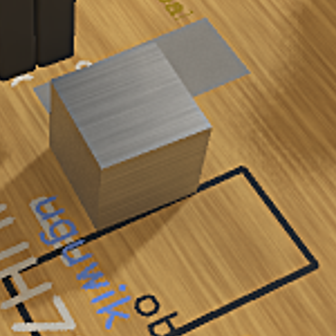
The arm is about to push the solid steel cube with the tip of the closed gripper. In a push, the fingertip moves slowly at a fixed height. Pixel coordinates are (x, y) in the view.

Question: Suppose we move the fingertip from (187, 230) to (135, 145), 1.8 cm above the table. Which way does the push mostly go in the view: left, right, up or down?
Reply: up

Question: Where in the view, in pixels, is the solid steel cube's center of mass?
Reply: (125, 137)

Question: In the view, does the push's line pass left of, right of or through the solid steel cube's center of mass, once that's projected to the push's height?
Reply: Through it

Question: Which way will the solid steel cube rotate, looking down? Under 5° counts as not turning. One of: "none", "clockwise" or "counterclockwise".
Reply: none
